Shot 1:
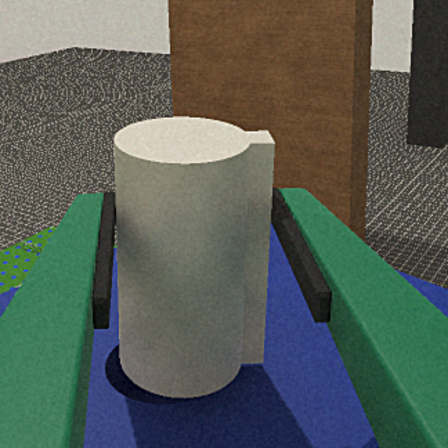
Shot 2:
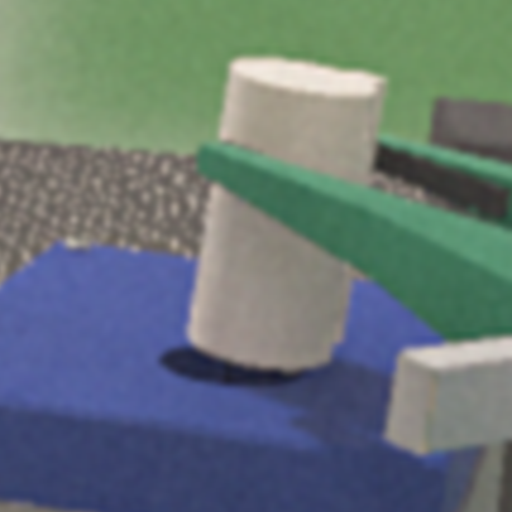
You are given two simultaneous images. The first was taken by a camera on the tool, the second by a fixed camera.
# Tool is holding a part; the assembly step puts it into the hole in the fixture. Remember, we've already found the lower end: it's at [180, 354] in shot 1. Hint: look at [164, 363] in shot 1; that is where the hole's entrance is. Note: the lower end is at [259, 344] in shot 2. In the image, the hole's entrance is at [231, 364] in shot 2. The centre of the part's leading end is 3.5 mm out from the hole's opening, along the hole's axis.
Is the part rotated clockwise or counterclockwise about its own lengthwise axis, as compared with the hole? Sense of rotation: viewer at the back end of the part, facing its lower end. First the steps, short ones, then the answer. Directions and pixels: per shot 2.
Across its lower end, its midline runs from [194, 350] to [321, 337]
Matched to the hole, that would run from [242, 366] to [276, 323]
So it's rolled about 38° clockwise
So: clockwise
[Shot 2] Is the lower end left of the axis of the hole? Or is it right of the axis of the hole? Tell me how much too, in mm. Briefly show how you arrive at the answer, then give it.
Lower end at [259, 344], hole at [231, 364]
Gap along the axis ≈ 3.5 mm
Pushed straight in, it lands at [257, 367]
Its miss has a component of 26.0 px right
Scale that way ≈ 6.8 px/mm
Offset = 26.0 / 6.8 = 3.8 mm
So: right, 3.8 mm
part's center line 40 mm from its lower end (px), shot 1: [181, 138]
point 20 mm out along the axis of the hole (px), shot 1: [159, 262]
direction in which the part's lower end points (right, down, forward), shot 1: [0.01, 0.95, 0.30]
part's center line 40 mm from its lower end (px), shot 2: [303, 77]
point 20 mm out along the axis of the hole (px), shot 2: [244, 231]
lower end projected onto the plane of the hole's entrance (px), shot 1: [181, 371]
